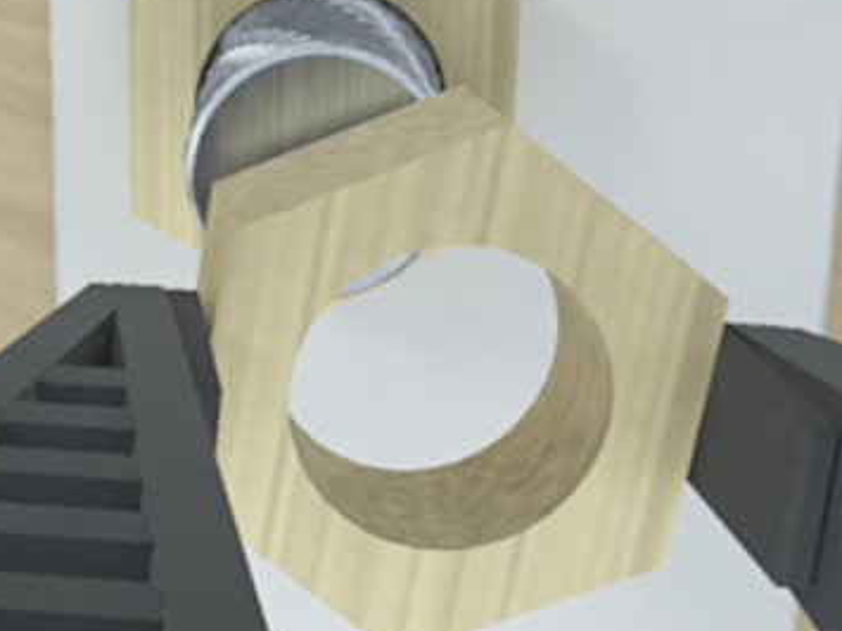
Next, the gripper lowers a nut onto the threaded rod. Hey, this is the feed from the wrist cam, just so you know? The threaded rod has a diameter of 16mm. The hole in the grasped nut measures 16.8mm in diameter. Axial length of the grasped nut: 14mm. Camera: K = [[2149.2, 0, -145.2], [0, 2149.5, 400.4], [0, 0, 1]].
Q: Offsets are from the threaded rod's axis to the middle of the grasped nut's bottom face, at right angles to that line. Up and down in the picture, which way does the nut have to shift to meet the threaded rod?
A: Up

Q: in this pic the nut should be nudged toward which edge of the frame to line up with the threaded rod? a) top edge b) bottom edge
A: a

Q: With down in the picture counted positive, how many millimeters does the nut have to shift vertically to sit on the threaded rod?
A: -8.7 mm

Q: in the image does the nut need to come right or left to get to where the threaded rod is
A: left

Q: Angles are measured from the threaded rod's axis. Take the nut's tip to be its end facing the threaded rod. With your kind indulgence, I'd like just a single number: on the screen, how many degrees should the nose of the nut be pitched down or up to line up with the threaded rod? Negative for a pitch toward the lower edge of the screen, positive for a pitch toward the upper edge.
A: +2.0°

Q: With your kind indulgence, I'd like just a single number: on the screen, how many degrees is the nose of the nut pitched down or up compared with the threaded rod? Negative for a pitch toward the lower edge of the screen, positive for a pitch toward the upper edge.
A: -2.0°

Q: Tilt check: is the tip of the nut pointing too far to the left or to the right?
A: left

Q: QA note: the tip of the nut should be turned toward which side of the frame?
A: Right

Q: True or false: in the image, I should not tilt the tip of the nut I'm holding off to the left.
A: True
